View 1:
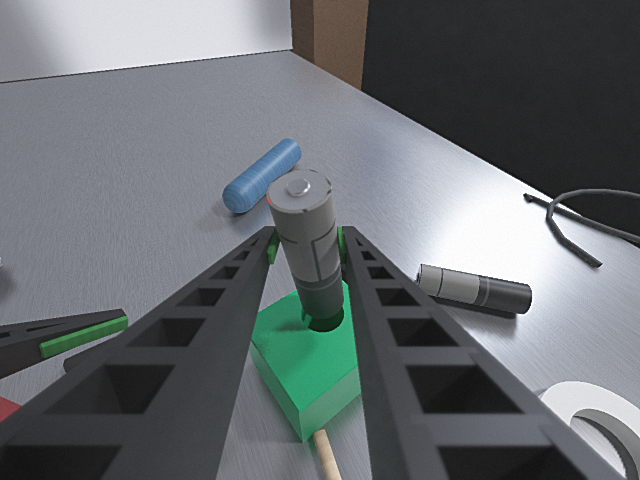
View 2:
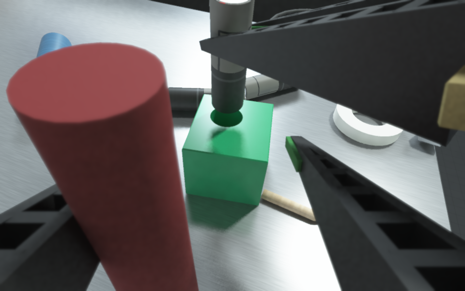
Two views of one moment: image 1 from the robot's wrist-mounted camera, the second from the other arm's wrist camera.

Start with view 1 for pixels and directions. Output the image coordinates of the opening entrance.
[322, 312]
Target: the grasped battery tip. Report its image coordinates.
[322, 299]
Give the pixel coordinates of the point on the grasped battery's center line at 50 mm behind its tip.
[307, 231]
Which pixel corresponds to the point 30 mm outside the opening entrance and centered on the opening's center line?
[322, 275]
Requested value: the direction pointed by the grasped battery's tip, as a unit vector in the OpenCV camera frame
[0.11, 0.64, 0.76]
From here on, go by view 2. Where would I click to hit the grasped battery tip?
[227, 102]
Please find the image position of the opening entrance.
[226, 116]
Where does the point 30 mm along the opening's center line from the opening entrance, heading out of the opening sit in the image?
[228, 77]
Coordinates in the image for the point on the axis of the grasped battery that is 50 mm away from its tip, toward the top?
[230, 32]
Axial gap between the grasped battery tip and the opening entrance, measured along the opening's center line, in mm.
11.8 mm
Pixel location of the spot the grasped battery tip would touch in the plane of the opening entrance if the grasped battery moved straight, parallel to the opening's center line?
[226, 116]
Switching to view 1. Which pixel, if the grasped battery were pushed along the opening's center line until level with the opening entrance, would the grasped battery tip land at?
[322, 312]
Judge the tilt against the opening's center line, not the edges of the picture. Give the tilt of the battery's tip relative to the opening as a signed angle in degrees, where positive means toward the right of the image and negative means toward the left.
+6°
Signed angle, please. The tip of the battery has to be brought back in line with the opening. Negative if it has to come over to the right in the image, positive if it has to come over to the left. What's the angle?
6°
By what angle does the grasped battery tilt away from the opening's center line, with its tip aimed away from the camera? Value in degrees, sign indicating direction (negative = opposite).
6
